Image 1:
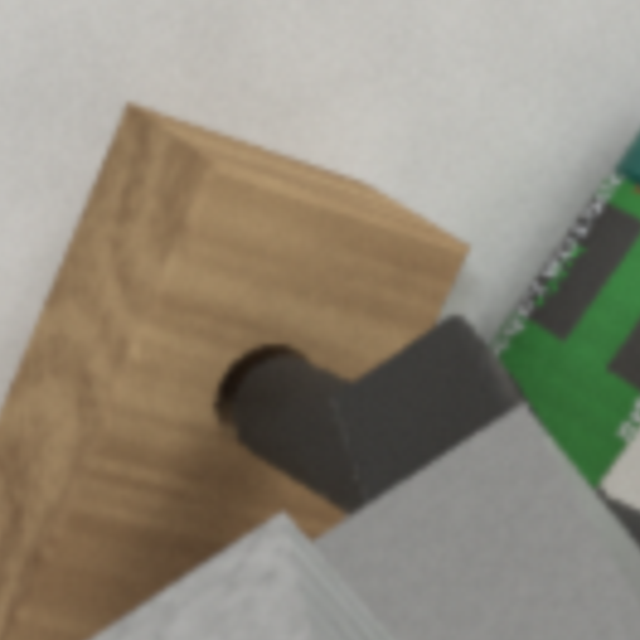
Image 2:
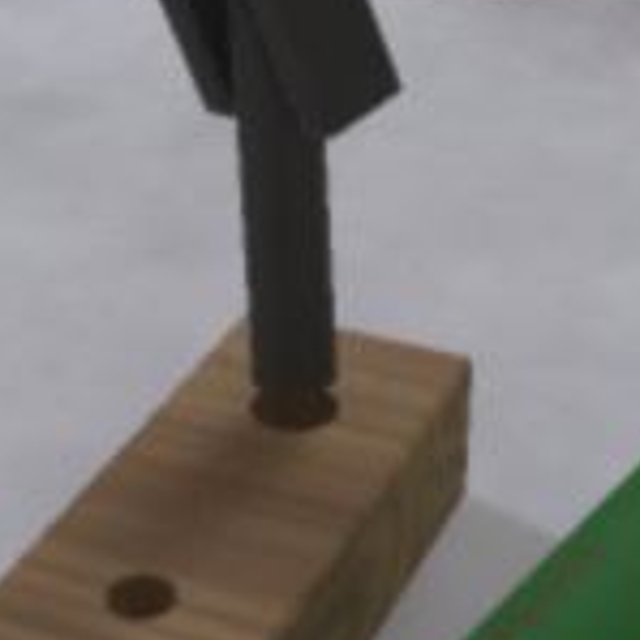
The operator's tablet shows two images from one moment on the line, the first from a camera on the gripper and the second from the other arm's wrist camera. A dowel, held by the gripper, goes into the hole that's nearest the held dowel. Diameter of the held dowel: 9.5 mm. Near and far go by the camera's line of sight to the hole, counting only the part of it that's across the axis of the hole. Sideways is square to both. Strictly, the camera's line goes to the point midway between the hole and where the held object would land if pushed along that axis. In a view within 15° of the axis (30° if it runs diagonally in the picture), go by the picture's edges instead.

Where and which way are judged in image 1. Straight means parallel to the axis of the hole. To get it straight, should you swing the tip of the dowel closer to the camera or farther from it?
closer
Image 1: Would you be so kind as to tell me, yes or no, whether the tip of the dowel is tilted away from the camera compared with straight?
Yes
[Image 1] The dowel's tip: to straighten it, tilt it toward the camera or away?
Toward, by 13°.
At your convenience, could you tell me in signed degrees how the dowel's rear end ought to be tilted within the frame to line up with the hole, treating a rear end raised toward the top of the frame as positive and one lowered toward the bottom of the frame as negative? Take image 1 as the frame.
-7°
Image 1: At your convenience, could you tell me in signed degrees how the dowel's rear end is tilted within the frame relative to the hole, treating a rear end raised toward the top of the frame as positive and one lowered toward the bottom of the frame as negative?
+7°
